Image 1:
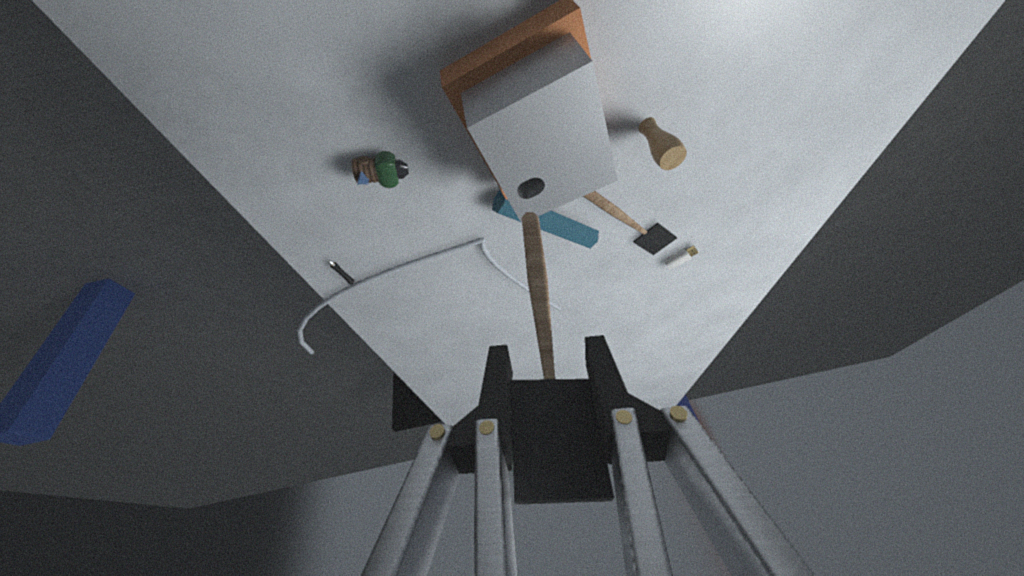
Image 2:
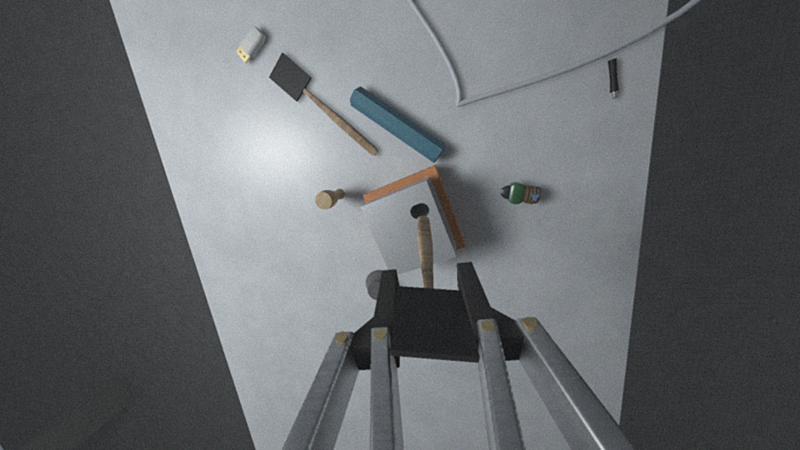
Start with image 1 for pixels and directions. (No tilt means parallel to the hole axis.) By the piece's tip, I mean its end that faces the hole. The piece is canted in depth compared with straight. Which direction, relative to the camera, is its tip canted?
Away from the camera

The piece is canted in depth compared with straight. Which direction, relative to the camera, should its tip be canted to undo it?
Toward the camera

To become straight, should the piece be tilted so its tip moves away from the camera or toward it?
It should be tilted so its tip moves toward the camera.

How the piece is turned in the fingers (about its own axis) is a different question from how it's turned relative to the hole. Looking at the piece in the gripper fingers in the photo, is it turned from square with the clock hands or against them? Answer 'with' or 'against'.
with

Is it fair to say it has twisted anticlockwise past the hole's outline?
No

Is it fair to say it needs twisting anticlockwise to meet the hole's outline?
Yes

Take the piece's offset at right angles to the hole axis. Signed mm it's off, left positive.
5.3 mm

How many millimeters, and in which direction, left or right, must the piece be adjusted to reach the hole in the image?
5.3 mm, right

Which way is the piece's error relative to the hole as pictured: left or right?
Left

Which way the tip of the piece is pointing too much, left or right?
It points too much to the right.

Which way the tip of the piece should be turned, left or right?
It should be turned to the left.

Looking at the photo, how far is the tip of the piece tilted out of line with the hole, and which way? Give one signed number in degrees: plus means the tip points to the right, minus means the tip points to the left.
6°

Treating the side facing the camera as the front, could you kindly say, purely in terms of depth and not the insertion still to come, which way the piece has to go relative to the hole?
Toward the back

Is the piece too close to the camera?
Yes.

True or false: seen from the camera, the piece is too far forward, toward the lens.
True
